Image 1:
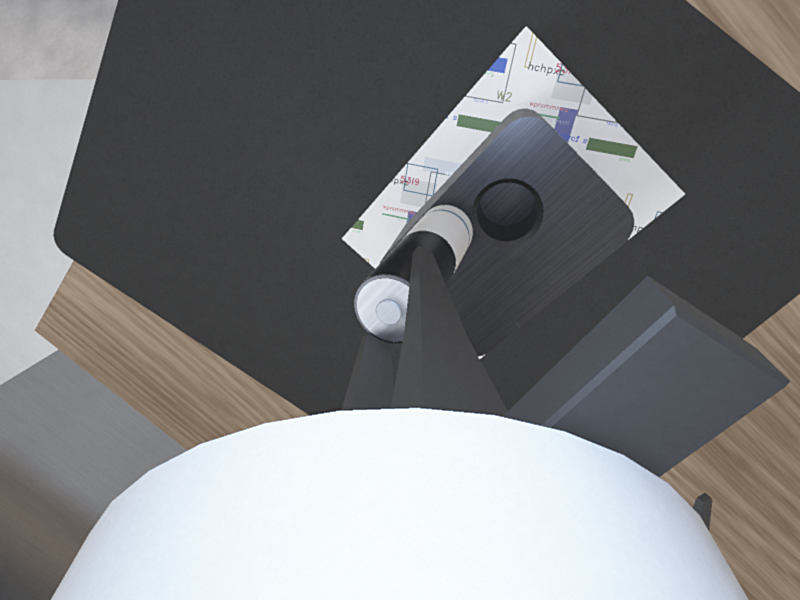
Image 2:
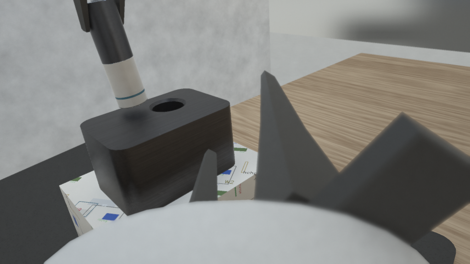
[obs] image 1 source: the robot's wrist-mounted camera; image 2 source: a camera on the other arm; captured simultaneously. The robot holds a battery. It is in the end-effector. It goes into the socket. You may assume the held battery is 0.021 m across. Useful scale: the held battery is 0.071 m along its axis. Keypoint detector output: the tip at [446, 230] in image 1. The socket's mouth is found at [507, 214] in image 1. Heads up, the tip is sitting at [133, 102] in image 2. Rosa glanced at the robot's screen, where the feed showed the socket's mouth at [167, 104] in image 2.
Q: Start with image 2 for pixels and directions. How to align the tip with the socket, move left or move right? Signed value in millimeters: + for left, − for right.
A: -23.5
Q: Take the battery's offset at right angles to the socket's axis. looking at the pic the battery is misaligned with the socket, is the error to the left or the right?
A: to the left
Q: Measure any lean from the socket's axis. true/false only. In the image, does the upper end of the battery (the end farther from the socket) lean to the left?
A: true
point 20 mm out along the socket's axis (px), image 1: [507, 228]
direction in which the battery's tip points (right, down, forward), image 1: [0.30, -0.43, 0.85]
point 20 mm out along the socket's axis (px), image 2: [163, 78]
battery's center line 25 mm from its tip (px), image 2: [121, 69]
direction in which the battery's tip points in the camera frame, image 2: [0.18, 0.87, 0.45]
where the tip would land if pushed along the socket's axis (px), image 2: [134, 109]
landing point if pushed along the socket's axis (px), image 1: [447, 227]
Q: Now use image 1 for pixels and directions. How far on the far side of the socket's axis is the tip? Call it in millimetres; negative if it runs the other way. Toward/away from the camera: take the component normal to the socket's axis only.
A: 9.4
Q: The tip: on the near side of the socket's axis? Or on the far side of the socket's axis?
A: far side
